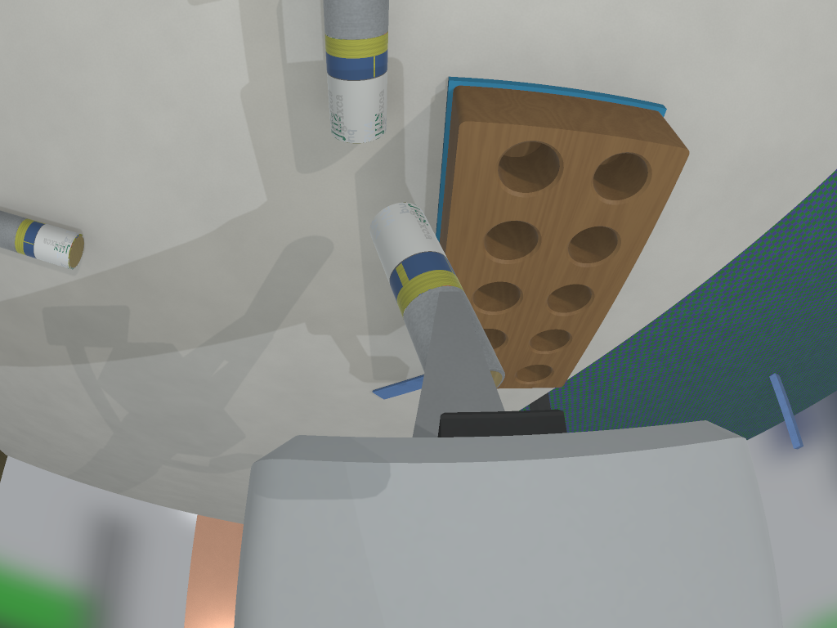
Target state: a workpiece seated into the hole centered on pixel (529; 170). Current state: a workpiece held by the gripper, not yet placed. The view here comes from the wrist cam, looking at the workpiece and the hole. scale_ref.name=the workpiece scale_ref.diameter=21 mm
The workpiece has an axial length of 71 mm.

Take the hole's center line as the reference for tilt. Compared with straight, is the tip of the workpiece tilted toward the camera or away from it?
The tip is tilted 5° toward the camera.
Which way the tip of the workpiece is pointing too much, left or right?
It points too much to the left.
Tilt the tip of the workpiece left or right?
Right
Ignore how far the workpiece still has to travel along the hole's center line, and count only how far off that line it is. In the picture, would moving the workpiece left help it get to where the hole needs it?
No
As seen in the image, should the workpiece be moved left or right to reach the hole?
Right
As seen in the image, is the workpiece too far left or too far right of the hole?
Too far left
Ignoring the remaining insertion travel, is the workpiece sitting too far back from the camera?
Yes.
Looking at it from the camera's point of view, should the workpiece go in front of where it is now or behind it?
front
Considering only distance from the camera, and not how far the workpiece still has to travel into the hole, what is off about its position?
It is too far from the camera
